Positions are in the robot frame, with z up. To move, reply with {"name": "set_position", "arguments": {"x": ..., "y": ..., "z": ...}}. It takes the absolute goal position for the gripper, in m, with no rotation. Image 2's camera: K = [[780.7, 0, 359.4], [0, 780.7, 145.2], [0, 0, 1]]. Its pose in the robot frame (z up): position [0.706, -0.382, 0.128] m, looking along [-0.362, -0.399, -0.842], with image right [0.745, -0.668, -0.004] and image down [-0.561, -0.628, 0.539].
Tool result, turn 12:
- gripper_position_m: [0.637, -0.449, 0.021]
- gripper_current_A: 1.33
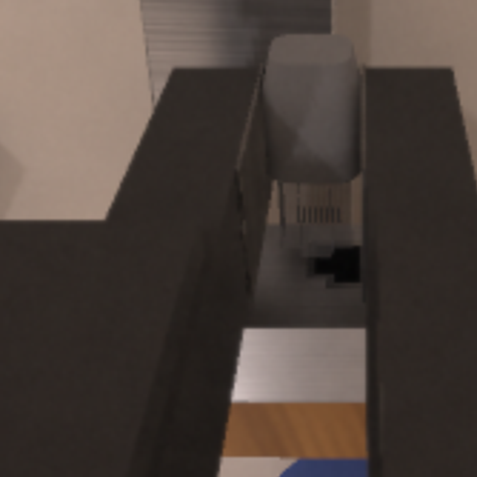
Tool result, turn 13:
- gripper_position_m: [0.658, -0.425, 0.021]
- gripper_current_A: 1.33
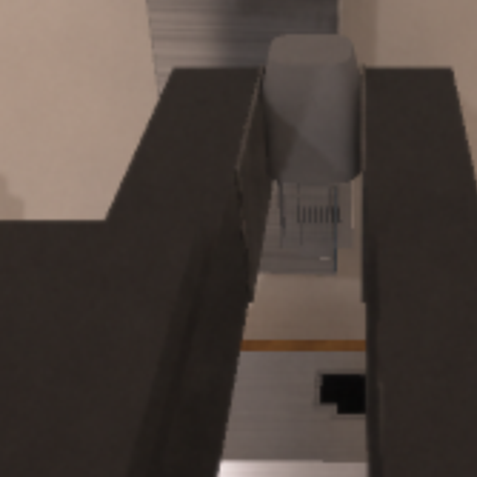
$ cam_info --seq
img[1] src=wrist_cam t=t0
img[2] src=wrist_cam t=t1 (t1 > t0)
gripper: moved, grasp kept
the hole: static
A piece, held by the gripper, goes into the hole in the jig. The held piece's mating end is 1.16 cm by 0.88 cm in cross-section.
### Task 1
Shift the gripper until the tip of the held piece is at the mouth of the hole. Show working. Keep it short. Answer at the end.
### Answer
Now at [0.658, -0.425, 0.021]
Move by [-0.019, -0.029, 0.003]
x: 0.658 - 0.019 = 0.639
y: -0.425 - 0.029 = -0.454
z: 0.021 + 0.003 = 0.024
=> {"name": "set_position", "arguments": {"x": 0.639, "y": -0.454, "z": 0.024}}
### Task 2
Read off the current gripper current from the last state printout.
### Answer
1.33 A
